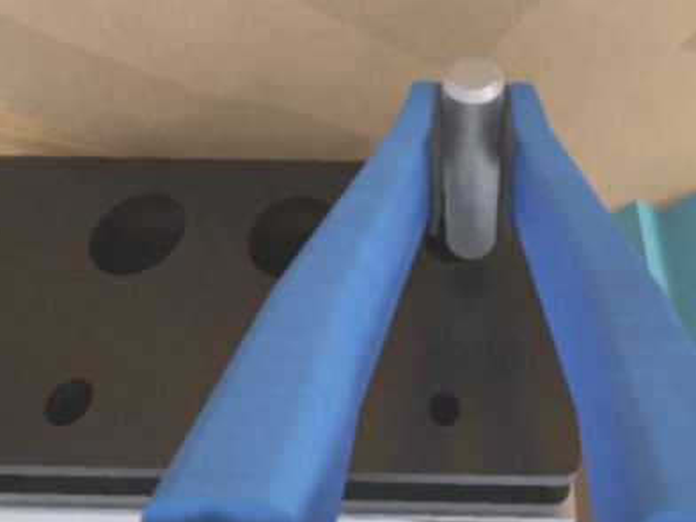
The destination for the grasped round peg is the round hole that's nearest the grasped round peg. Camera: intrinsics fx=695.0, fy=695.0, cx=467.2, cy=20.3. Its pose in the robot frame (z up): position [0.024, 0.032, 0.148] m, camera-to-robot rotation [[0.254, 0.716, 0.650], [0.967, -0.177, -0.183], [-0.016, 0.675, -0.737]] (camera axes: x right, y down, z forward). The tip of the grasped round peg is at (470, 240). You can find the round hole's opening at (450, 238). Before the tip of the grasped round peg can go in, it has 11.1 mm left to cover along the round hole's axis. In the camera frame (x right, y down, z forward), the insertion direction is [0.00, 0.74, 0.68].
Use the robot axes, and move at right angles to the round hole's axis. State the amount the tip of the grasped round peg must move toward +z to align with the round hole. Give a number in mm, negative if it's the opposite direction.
-7
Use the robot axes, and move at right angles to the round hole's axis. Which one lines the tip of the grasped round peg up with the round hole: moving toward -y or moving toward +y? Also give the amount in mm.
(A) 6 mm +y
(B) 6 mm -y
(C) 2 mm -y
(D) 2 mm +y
B
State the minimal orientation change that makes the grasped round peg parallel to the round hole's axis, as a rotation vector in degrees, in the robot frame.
[0, 0, 0]
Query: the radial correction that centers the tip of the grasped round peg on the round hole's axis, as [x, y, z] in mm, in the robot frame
[-1.6, -5.8, -6.9]
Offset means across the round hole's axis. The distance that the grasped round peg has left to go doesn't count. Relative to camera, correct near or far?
Far
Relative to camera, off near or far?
Near
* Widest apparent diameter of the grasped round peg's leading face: 35 px
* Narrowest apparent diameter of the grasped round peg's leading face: 31 px
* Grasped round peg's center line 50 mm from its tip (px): (472, 129)
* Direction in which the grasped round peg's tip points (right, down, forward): [0.00, 0.74, 0.68]
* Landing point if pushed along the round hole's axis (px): (470, 259)
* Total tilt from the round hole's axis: 0°
